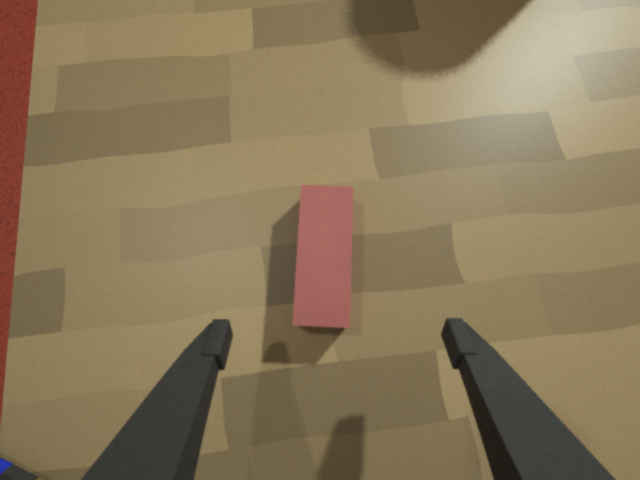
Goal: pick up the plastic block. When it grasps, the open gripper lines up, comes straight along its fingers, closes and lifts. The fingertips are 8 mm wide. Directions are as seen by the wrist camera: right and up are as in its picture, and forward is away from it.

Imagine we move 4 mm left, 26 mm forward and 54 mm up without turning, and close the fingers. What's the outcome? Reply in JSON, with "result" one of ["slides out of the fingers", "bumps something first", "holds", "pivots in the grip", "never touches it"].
{"result": "never touches it"}

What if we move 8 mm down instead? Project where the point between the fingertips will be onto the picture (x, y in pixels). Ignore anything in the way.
(337, 345)

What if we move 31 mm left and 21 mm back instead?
(249, 342)

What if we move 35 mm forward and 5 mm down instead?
(333, 318)

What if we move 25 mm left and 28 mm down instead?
(276, 394)

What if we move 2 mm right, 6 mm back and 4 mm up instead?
(343, 321)

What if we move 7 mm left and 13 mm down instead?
(320, 359)
